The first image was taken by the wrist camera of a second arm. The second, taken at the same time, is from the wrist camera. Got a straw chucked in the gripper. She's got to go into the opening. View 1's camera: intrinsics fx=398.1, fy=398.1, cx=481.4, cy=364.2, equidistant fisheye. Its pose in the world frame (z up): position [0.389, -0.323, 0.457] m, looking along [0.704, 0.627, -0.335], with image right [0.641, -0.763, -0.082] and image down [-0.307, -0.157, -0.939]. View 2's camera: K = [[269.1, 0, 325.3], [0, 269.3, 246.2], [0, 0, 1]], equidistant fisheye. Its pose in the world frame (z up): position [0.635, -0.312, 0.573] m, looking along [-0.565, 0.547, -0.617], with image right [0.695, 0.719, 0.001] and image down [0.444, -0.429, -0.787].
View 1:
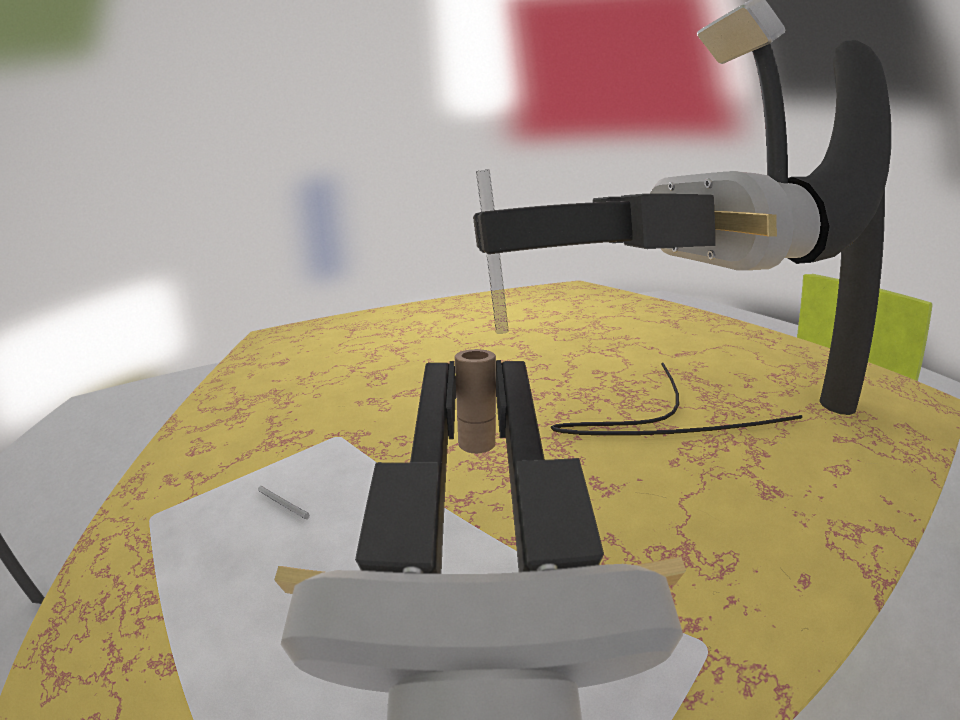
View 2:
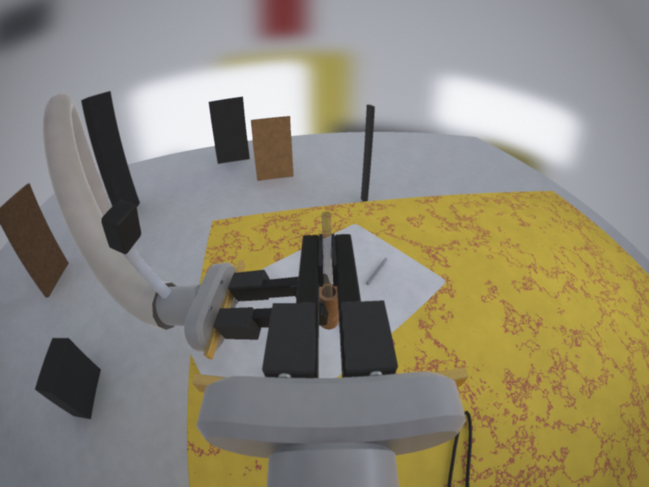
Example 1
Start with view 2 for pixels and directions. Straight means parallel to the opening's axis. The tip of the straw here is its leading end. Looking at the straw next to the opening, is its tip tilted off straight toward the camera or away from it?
Its tip is tilted off toward the camera.
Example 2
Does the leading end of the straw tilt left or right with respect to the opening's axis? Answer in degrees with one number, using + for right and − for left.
+1
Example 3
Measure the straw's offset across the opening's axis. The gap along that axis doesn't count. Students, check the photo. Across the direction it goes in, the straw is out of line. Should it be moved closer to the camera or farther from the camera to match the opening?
Farther
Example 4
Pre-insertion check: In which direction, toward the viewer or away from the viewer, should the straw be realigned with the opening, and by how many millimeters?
Away from the viewer, 13.1 mm
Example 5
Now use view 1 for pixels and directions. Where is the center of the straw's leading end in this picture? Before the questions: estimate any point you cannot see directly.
[502, 331]
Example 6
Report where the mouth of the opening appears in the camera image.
[475, 355]
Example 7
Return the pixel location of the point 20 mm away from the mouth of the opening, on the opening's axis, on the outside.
[474, 314]
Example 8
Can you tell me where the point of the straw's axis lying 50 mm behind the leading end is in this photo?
[489, 226]
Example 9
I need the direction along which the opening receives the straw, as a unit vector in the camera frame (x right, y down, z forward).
[0.01, 0.94, 0.34]
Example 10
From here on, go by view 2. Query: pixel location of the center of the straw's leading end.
[328, 295]
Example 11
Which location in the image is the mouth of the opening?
[328, 291]
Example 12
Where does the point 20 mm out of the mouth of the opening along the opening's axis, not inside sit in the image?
[328, 276]
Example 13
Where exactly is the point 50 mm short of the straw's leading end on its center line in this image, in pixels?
[327, 245]
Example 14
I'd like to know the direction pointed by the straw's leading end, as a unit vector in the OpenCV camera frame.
[0.02, 0.81, 0.58]
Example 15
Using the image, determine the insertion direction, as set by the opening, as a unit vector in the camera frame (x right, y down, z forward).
[0.01, 0.74, 0.67]
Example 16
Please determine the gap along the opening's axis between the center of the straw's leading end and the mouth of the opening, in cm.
1.11 cm
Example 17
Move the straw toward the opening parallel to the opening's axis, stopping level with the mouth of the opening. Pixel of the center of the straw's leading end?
[328, 303]
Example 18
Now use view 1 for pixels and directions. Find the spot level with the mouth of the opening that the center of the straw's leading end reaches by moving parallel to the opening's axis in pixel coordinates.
[502, 354]
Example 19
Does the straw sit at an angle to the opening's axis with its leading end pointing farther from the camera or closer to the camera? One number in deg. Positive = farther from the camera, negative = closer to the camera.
+1
